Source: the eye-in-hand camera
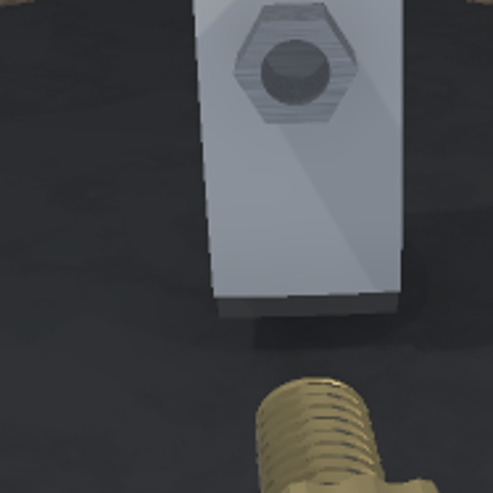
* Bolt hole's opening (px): x=295, y=73
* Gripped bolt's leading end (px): x=310, y=416
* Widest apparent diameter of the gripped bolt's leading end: 110 px
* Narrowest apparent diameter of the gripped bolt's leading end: 78 px
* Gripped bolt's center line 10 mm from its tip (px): x=320, y=478
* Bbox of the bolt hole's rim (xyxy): [260, 39, 330, 105]
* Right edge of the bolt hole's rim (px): x=330, y=72
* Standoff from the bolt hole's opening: 90 mm
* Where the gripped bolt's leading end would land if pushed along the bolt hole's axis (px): x=304, y=122
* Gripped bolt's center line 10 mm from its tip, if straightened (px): x=312, y=479

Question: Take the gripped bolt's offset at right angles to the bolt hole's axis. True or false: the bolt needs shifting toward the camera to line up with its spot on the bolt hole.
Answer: True

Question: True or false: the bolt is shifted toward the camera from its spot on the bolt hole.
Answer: False
